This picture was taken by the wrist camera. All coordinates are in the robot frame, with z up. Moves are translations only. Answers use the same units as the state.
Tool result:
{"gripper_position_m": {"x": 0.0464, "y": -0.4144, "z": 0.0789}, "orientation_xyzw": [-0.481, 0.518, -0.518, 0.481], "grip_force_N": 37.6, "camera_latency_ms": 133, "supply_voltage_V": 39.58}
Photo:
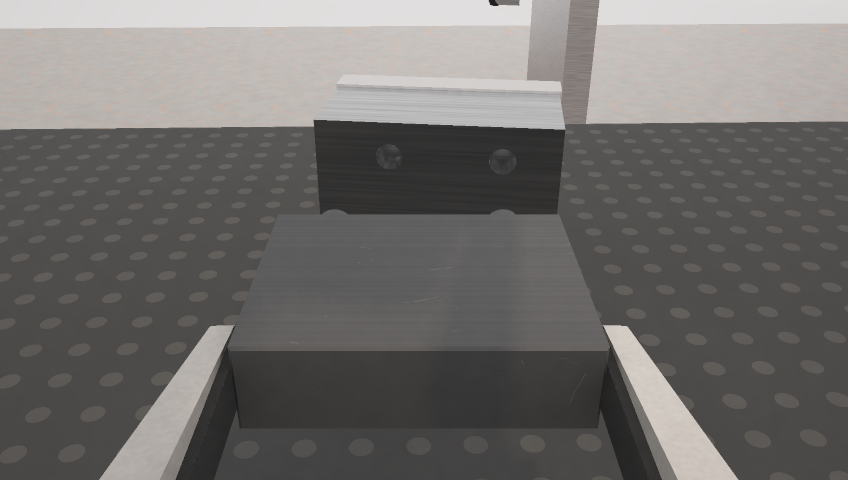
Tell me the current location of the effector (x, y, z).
{"x": 0.0464, "y": -0.4144, "z": 0.0789}
